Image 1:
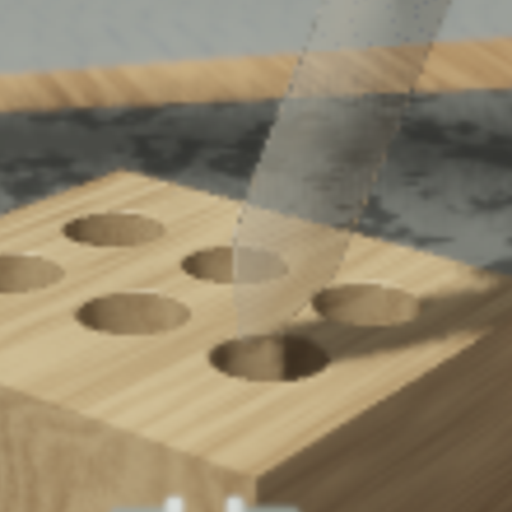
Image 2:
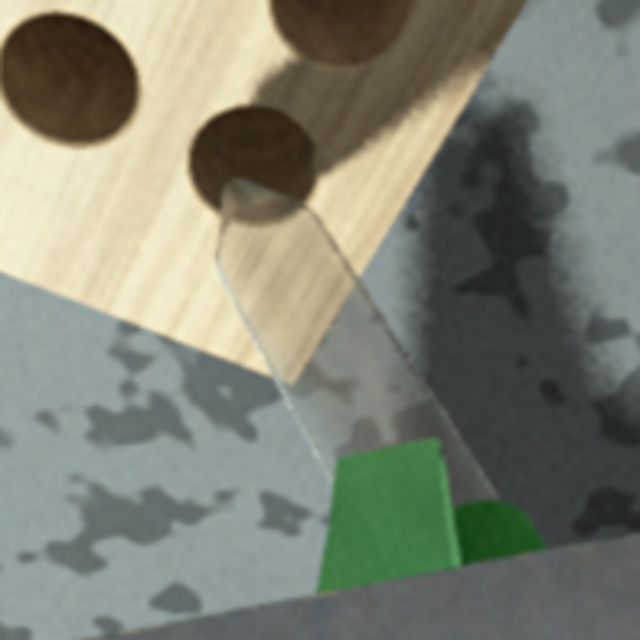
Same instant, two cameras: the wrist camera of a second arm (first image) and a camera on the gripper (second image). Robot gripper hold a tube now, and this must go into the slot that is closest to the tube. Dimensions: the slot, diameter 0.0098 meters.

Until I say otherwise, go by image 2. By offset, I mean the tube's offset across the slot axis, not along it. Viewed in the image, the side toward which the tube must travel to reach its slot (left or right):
Right
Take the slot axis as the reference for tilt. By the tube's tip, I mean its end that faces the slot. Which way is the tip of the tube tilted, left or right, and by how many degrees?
Left, 18.9 degrees
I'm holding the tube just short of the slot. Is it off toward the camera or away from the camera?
It's off away from the camera.
